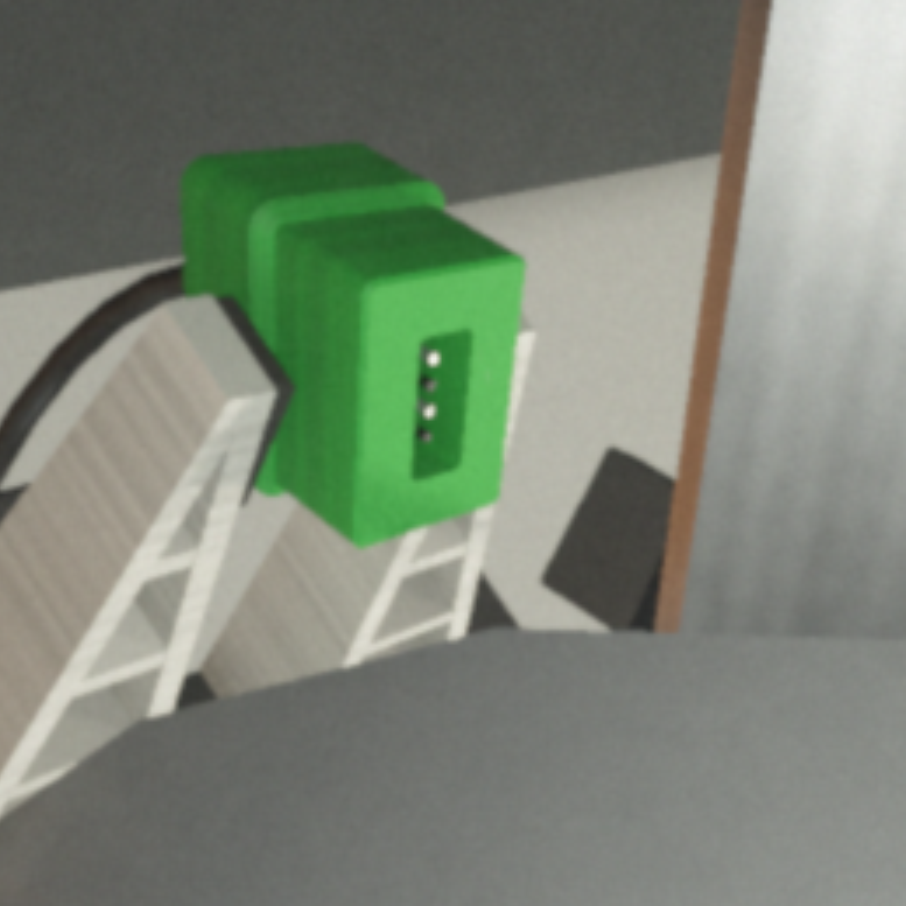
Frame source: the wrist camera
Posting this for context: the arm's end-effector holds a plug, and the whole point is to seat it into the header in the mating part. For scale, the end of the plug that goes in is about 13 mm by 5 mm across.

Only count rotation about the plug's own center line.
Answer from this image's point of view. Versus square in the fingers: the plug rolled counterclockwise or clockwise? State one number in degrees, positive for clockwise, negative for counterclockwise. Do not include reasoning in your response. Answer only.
+30
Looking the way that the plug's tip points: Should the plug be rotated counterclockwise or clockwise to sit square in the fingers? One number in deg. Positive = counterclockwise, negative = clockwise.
+30
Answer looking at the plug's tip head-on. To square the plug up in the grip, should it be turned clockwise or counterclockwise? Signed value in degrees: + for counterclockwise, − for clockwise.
-30
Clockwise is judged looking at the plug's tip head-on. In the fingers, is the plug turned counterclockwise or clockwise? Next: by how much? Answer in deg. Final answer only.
counterclockwise, 30 degrees
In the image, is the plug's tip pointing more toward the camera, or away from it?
away
